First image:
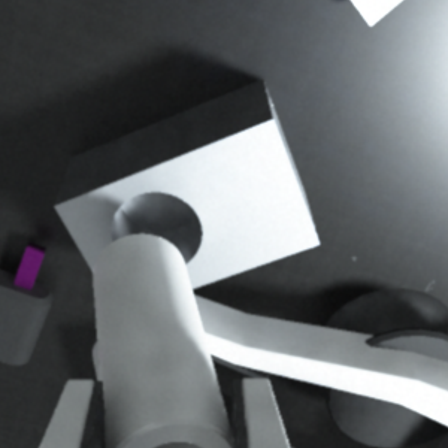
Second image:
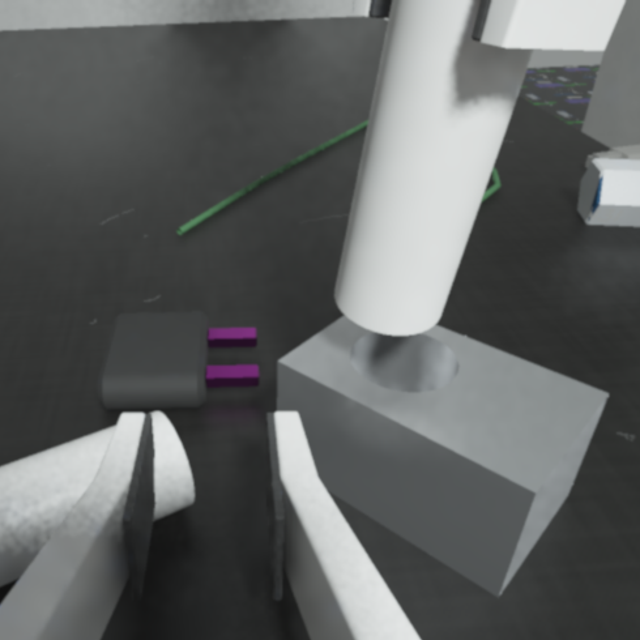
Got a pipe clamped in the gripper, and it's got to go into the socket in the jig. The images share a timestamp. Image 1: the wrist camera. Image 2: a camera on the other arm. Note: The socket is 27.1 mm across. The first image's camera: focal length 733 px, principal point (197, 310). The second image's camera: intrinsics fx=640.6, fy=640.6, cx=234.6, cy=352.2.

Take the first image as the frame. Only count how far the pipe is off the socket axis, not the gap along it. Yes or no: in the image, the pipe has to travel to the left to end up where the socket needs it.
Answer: No
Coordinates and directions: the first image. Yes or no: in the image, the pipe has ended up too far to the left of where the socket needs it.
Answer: Yes
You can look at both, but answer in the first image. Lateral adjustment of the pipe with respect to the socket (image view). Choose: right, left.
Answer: Right
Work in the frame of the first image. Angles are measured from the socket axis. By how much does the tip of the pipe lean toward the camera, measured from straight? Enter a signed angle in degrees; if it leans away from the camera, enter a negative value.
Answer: -2°
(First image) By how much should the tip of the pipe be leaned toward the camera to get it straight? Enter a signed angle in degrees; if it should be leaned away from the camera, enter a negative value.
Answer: 2°
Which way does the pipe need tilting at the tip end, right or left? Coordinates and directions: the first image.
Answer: Right
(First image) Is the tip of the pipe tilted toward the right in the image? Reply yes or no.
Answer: no
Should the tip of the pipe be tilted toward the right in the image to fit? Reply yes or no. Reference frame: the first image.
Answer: yes
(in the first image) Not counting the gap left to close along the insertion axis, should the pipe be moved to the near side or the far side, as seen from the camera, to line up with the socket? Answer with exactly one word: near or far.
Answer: near
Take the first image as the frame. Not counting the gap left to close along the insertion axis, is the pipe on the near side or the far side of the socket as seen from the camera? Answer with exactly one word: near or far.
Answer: far
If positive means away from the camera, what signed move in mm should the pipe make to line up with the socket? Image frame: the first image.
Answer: -4.6 mm
